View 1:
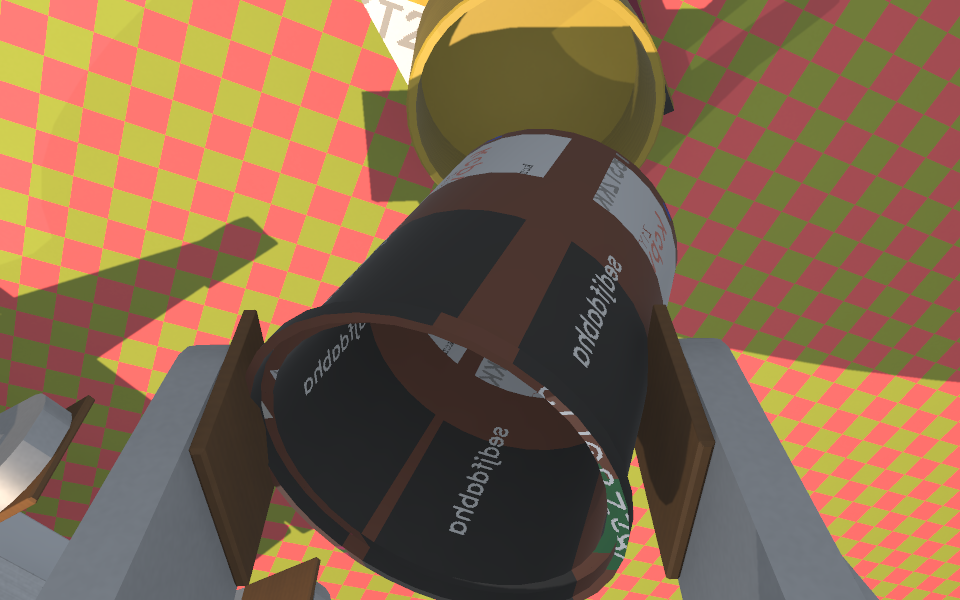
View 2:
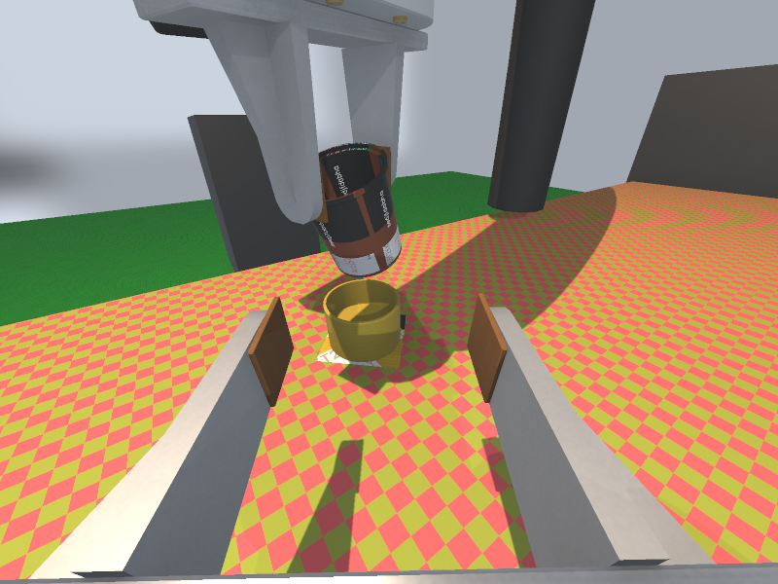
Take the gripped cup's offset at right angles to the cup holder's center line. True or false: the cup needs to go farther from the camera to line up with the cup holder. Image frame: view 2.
True
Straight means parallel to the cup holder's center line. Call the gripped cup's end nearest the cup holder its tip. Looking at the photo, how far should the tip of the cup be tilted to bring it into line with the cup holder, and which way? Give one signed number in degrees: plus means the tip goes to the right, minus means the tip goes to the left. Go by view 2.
-13.0°
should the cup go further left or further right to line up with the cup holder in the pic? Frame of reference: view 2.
further left
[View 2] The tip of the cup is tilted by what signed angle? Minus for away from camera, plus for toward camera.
-17.2°
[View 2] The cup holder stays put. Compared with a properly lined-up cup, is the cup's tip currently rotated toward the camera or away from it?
The tip is rotated 17.2° away from the camera.
